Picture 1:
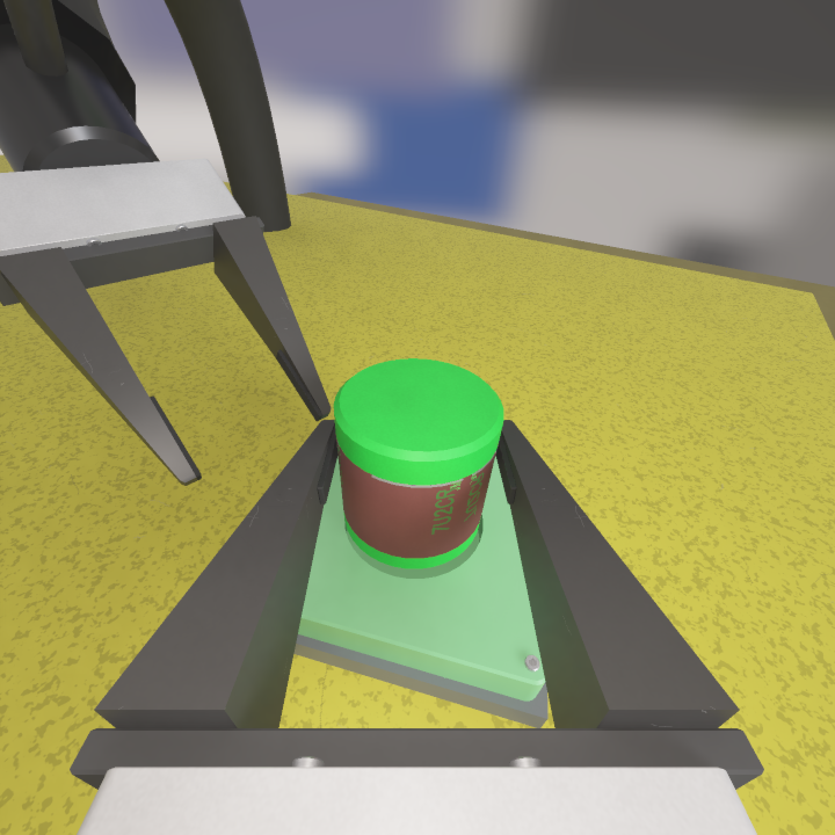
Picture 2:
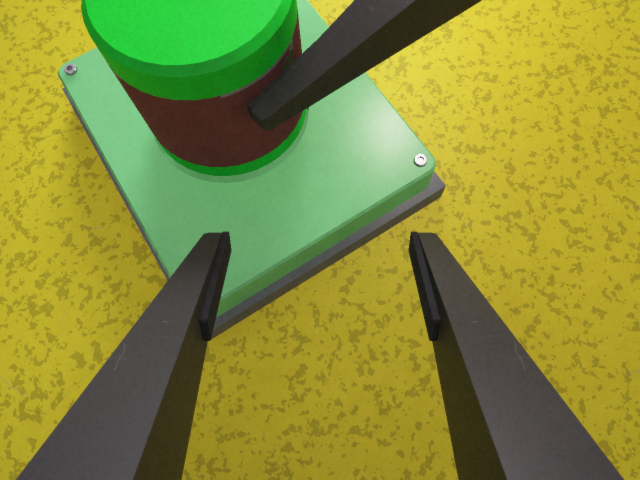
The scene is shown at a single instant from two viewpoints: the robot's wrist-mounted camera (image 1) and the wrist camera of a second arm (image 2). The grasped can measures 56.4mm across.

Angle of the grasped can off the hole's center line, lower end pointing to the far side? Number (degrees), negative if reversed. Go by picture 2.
0
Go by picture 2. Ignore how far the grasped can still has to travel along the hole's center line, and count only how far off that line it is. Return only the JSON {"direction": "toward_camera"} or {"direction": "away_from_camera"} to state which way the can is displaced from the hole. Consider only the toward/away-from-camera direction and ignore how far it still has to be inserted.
{"direction": "toward_camera"}
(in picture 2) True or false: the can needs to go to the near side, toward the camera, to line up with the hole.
False
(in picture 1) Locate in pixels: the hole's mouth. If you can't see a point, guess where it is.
[414, 515]
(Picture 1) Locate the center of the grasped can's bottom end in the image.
[412, 511]
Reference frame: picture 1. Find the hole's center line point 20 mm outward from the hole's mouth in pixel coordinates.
[416, 482]
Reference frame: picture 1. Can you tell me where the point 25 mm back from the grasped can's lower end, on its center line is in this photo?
[415, 468]
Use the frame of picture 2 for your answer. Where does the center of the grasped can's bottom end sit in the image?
[230, 109]
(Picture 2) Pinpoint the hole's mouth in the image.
[230, 111]
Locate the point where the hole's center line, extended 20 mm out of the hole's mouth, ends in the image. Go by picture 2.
[218, 77]
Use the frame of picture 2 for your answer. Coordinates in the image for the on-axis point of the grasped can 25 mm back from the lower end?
[214, 64]
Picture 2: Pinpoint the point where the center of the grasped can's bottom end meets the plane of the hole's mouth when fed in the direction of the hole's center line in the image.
[231, 113]
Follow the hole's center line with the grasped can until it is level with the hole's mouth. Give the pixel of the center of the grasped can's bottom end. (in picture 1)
[412, 515]
